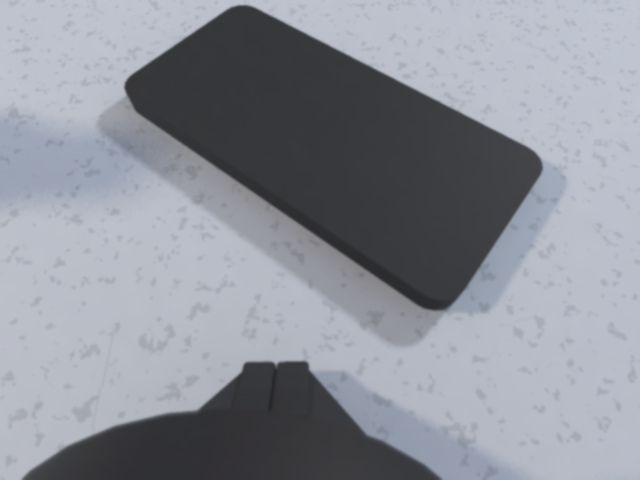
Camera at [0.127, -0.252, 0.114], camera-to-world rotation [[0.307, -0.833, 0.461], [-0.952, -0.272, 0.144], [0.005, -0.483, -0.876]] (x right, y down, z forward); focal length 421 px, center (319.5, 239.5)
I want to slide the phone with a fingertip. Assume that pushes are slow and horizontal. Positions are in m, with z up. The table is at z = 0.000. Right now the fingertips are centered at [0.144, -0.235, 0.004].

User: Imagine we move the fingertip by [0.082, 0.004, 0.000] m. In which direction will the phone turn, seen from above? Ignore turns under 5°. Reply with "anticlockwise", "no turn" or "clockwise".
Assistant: anticlockwise
